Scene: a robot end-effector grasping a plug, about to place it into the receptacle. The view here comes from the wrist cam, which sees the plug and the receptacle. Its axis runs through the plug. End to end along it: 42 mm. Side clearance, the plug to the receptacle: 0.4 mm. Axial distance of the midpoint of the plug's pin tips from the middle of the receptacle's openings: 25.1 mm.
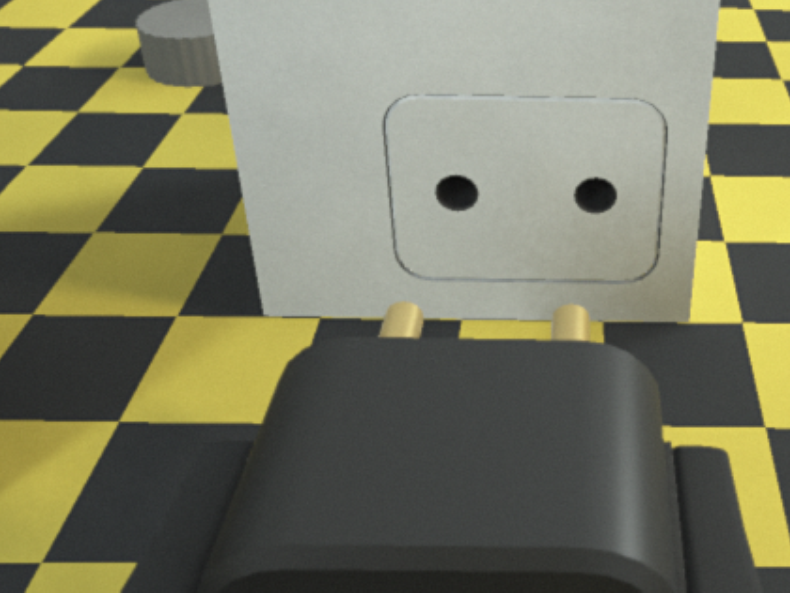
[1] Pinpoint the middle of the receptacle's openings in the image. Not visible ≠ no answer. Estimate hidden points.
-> (526, 194)
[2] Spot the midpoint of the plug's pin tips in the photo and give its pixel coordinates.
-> (488, 315)
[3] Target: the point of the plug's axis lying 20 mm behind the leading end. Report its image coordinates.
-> (470, 447)
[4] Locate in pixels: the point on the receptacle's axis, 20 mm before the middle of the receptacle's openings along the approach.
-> (517, 285)
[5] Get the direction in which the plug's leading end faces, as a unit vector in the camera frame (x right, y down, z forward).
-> [-0.01, -0.49, 0.87]
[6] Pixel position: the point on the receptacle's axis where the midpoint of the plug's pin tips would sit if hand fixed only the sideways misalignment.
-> (514, 312)
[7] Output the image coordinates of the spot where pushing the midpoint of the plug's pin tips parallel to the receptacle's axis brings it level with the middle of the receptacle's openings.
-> (504, 196)
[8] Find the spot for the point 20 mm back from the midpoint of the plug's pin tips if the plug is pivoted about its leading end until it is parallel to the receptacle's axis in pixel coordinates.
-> (470, 448)
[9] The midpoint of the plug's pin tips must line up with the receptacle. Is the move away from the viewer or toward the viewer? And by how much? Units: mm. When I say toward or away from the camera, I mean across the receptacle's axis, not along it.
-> 1 mm toward
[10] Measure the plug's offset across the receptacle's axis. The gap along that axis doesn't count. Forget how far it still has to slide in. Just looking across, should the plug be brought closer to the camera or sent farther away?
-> closer
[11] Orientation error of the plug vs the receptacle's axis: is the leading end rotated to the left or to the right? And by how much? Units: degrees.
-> 0°
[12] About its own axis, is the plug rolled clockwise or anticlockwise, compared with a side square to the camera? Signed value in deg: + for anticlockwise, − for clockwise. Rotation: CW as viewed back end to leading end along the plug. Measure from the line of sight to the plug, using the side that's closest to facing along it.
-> 8
